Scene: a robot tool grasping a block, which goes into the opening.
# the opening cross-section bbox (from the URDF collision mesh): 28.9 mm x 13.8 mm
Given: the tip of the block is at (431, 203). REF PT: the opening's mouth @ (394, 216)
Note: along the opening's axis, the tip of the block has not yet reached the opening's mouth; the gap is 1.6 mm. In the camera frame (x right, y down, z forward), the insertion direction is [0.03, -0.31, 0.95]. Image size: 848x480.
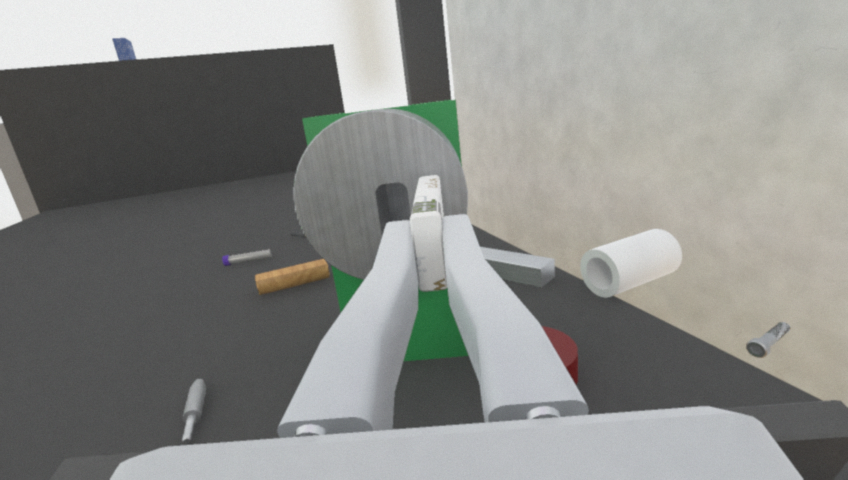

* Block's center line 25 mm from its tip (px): (431, 219)
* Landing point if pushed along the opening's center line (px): (431, 202)
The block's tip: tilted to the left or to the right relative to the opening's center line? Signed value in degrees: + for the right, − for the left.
0
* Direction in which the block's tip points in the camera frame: [0.03, -0.32, 0.95]
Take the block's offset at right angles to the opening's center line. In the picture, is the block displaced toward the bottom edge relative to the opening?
No
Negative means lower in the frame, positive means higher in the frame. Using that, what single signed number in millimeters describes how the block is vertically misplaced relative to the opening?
+6 mm
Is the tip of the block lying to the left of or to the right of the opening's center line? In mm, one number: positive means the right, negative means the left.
16
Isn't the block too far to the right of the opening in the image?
Yes
